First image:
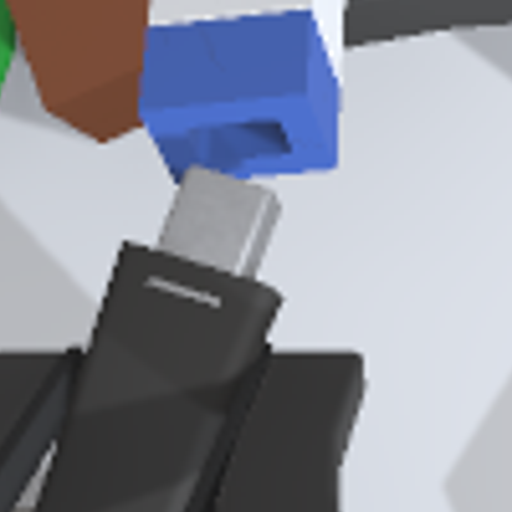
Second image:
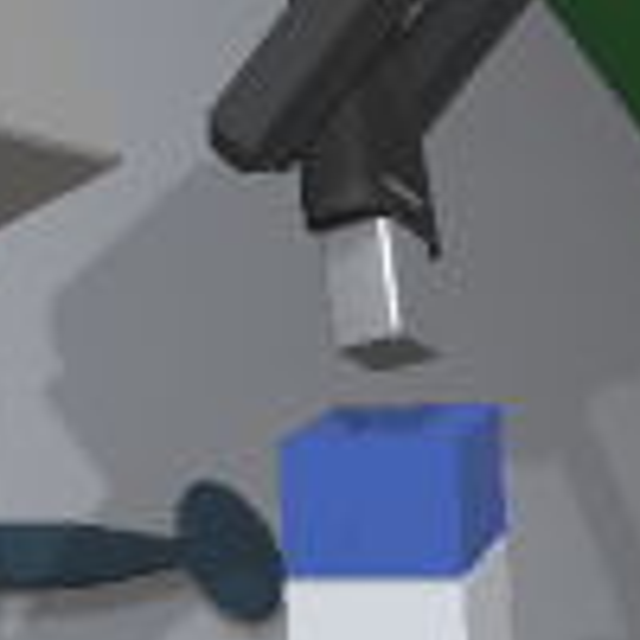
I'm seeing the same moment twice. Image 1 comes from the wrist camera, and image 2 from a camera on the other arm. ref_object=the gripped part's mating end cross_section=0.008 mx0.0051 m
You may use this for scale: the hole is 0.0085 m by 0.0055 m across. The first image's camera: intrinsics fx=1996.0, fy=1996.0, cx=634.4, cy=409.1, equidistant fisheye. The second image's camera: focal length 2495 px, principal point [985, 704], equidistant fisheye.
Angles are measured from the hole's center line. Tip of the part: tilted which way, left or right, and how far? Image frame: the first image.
17° to the right
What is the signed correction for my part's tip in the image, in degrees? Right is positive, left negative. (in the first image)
-17°
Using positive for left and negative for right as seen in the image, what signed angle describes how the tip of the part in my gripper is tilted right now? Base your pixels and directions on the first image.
-17°
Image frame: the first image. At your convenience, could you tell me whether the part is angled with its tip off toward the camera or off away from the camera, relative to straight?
Toward
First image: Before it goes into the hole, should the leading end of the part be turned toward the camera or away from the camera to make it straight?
away
